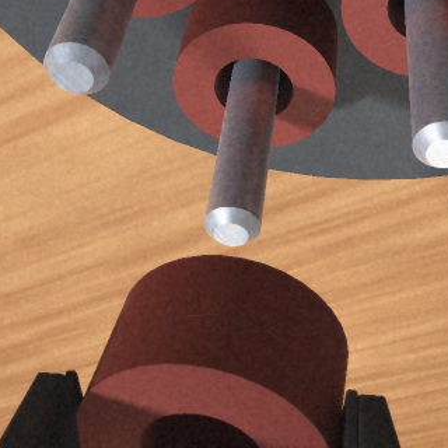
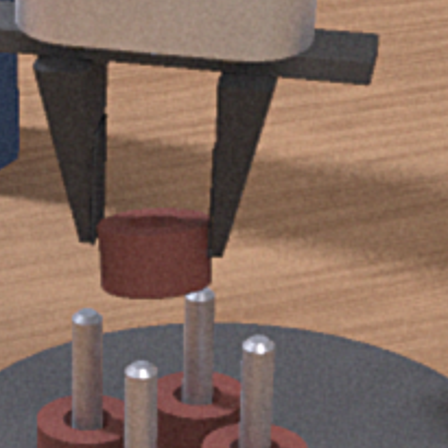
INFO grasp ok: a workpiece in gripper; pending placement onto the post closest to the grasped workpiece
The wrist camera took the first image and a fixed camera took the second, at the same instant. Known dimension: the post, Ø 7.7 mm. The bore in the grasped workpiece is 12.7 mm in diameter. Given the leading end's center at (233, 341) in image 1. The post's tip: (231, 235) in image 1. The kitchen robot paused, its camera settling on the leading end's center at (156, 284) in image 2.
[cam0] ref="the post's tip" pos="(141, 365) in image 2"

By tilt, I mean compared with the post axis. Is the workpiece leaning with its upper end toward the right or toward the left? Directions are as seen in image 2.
Its upper end is leaning toward the left.
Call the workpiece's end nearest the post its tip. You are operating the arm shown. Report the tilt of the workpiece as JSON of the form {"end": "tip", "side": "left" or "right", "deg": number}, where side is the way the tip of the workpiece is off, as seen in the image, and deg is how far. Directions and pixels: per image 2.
{"end": "tip", "side": "right", "deg": 3.5}
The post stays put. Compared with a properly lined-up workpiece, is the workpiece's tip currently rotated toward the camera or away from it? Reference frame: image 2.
The tip is rotated 9.9° toward the camera.
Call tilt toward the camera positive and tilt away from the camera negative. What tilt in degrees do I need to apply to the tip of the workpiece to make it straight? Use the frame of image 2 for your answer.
-9.9°
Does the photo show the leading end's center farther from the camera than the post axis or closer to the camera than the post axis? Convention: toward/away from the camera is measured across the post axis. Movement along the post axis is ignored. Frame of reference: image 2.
farther
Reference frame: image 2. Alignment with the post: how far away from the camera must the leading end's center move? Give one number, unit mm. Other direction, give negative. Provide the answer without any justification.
-4
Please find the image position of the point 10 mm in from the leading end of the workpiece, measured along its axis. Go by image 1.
(213, 414)
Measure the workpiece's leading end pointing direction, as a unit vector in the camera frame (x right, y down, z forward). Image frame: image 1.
[0.17, -0.53, 0.83]
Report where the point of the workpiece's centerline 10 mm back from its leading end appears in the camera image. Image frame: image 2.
(154, 242)
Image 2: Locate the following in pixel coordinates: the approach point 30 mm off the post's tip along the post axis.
(142, 249)
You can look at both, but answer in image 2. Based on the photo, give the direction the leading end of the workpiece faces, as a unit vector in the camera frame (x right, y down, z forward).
[0.08, 0.94, 0.35]
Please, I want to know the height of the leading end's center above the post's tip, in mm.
19
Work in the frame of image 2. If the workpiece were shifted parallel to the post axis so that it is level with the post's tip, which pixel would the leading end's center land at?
(155, 357)
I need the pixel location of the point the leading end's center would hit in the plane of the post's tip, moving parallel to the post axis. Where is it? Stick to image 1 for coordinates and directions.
(250, 213)
